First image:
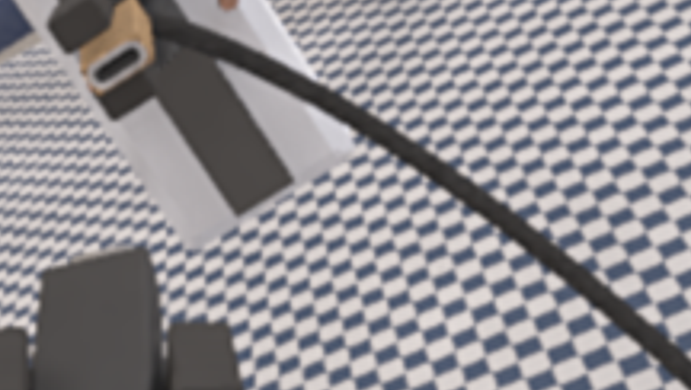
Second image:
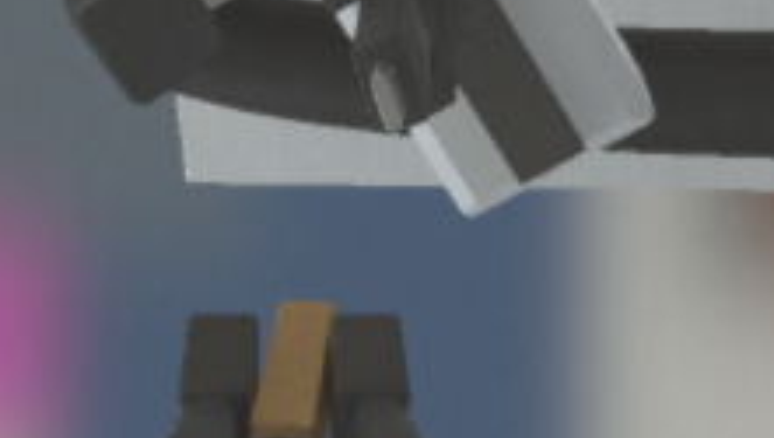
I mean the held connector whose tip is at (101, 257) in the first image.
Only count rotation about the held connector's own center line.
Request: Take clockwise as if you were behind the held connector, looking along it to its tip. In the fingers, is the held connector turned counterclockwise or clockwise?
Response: counterclockwise
